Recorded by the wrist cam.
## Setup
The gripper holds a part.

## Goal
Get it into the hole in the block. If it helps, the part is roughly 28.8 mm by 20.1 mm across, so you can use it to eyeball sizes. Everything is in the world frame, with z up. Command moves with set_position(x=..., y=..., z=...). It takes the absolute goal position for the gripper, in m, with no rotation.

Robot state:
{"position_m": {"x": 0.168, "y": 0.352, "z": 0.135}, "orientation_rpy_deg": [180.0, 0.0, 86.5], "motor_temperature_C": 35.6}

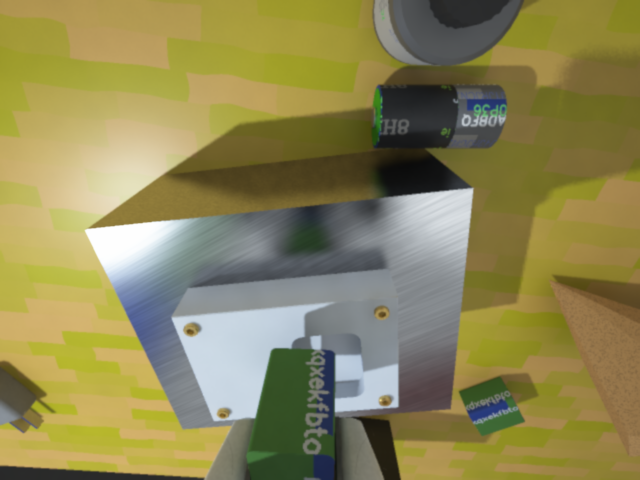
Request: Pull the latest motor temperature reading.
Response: 35.6 C
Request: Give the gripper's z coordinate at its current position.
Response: 0.135
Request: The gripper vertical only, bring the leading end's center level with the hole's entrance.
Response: set_position(x=0.168, y=0.352, z=0.123)
